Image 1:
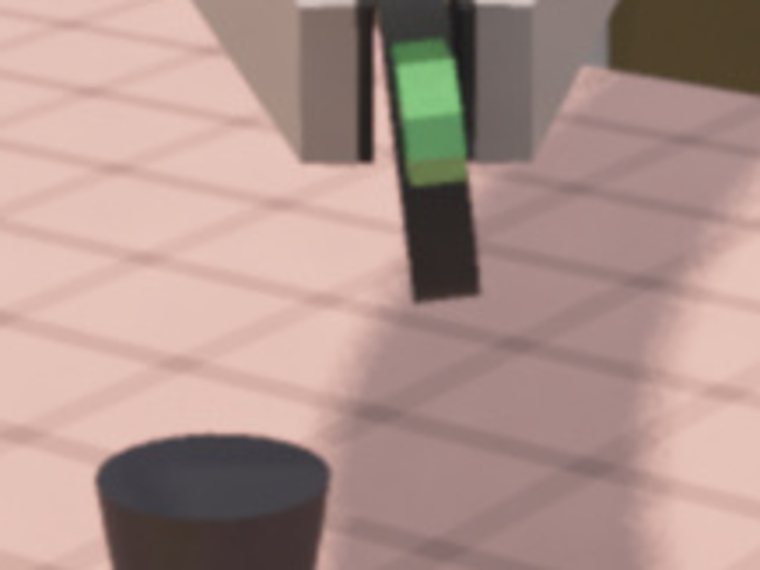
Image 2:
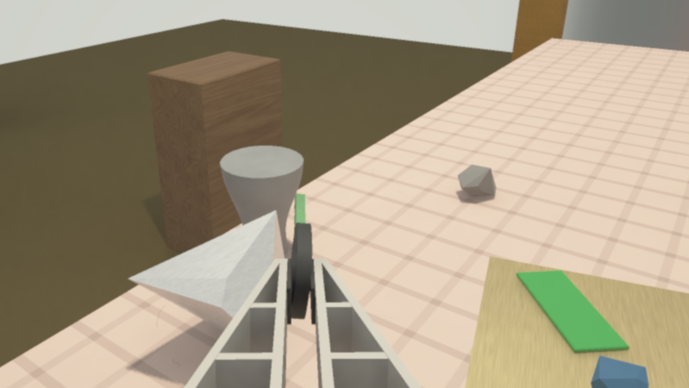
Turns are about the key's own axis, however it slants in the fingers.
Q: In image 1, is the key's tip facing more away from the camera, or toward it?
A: toward
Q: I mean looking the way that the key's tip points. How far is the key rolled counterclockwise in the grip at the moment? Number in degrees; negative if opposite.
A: -7
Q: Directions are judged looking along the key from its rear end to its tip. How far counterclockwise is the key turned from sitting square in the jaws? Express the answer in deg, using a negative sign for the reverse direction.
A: -7
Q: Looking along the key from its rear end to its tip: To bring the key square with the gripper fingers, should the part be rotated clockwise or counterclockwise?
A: counterclockwise
